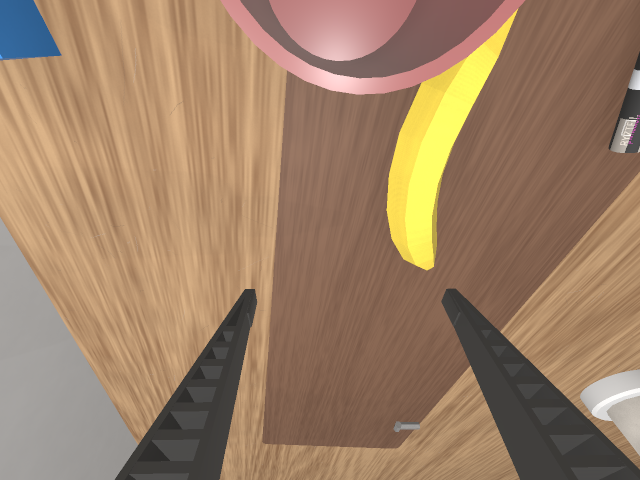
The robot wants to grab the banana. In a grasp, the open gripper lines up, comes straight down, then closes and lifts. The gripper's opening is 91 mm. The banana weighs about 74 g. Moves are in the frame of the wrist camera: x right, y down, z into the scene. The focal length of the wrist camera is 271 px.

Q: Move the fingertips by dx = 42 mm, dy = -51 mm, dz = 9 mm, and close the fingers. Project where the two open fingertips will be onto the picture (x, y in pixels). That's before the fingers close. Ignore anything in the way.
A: (342, 192) and (517, 193)

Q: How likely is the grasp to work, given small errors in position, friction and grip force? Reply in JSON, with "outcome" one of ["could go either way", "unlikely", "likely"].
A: {"outcome": "unlikely"}
